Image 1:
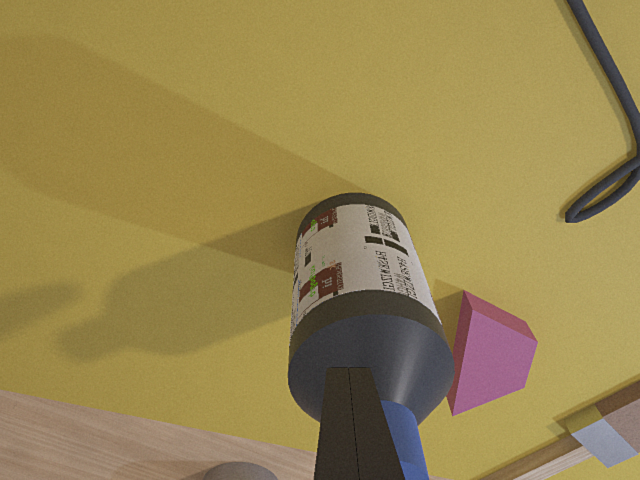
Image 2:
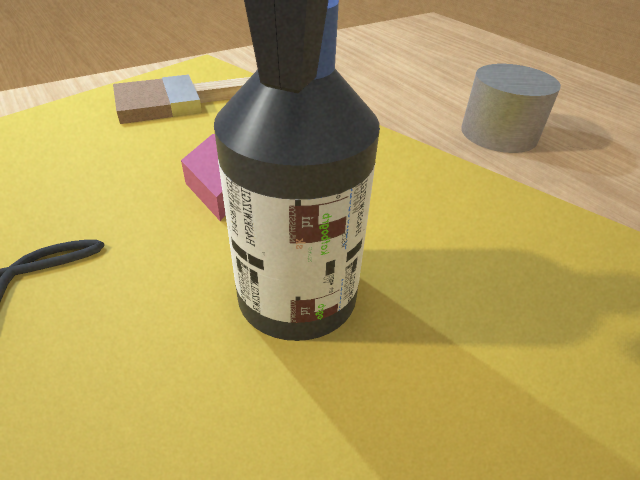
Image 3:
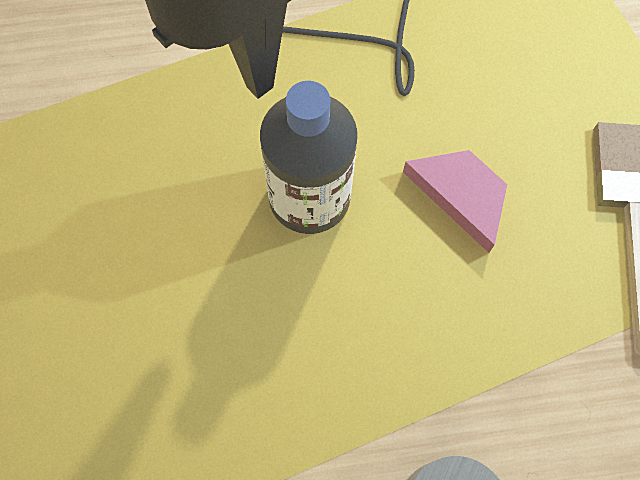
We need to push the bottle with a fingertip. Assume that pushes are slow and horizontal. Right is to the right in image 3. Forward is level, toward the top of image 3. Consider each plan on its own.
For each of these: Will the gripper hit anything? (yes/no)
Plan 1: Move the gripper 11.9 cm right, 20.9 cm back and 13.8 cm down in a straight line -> yes
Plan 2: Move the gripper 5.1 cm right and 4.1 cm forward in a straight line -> no
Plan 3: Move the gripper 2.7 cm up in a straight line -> no
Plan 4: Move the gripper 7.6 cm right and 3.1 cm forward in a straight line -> no
